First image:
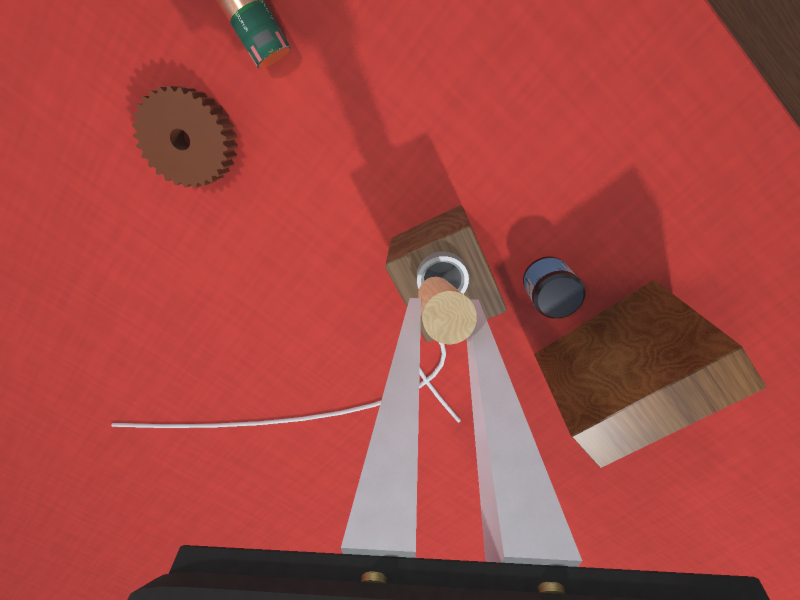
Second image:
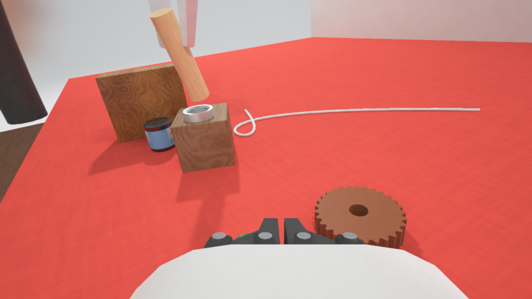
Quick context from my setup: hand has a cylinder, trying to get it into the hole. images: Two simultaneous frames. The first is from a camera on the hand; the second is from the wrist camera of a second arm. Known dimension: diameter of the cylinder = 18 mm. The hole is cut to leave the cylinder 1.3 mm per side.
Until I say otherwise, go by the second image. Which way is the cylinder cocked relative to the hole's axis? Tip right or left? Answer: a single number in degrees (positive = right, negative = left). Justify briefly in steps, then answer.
Tip at (200, 96)
50 mm back along its center line: (176, 45)
If it were straight, that would be at (188, 39)
The difference has a component of 12.6 px left
At about 1.23 px/mm, that's 12.6 / 1.23 = 10.2 mm
Its tail end leans asin(10.2 / 50) = 12° that way, so its tip points right
Answer: 12
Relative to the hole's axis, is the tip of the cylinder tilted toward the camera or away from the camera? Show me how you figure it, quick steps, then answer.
If it were straight, the cylinder would be seen about 76° from end-on
It's seen about 61° from end-on
Its tail end leans 76 - 61 = 15° toward the camera, so its tip points away from the camera
Answer: away
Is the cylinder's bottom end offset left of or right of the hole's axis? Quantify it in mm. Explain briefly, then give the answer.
Tip at (200, 96), hole at (197, 109)
Gap along the axis ≈ 12.4 mm
Pushed straight in, it lands at (202, 108)
Its miss has a component of 5.0 px right
Scale that way ≈ 1.07 px/mm
Offset = 5.0 / 1.07 = 4.7 mm
Answer: right, 4.7 mm
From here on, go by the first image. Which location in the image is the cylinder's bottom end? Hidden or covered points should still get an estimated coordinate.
(435, 293)
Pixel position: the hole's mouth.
(442, 280)
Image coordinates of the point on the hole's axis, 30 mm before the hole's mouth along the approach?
(445, 305)
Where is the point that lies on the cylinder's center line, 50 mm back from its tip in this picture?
(443, 307)
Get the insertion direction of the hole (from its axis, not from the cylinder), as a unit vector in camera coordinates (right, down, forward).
[0.04, -0.44, 0.90]
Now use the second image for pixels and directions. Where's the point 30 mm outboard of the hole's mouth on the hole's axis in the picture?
(190, 77)
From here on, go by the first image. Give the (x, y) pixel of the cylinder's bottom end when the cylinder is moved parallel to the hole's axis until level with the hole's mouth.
(434, 284)
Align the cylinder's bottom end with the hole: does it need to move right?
yes
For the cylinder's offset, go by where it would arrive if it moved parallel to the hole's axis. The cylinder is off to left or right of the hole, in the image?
Left
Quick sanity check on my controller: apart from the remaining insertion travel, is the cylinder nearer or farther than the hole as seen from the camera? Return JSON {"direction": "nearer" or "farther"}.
{"direction": "farther"}
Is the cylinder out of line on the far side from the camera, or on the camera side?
On the far side from the camera, 1.6 mm.
